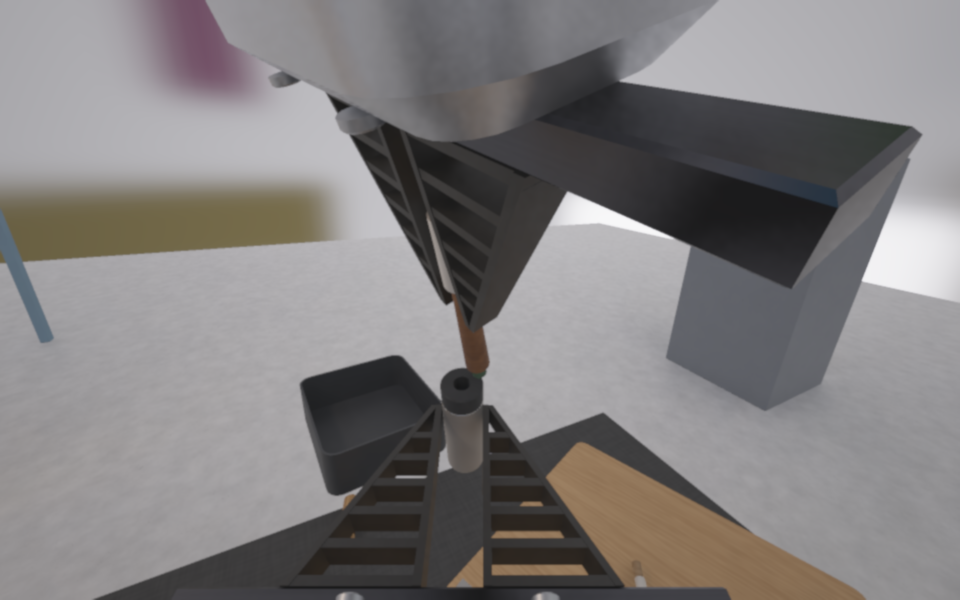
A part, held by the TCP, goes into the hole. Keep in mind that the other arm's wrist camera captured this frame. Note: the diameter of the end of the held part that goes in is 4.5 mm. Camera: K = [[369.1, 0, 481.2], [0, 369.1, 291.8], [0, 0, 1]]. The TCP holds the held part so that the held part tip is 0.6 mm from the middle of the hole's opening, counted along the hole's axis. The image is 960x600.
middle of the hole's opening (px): (461, 383)
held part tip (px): (479, 372)
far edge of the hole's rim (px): (461, 376)
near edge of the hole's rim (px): (461, 390)
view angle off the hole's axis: 39 deg
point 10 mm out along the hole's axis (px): (460, 360)
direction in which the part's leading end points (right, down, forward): [0.10, 0.68, 0.73]
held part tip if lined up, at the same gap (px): (461, 382)
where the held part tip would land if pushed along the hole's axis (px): (479, 373)
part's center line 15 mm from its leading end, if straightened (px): (479, 336)
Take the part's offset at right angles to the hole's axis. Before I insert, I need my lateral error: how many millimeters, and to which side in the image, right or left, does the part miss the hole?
5 mm, right
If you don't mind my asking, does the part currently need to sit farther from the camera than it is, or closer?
closer
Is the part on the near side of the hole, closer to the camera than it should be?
No
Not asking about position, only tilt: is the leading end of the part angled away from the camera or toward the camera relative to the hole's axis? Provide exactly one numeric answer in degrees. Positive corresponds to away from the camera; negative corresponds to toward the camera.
9
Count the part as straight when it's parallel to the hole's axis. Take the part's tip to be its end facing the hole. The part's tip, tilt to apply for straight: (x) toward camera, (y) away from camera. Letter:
x
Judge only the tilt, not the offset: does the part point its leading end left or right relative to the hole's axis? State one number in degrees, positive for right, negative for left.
6
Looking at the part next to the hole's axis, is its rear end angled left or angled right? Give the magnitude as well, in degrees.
left, 6 deg
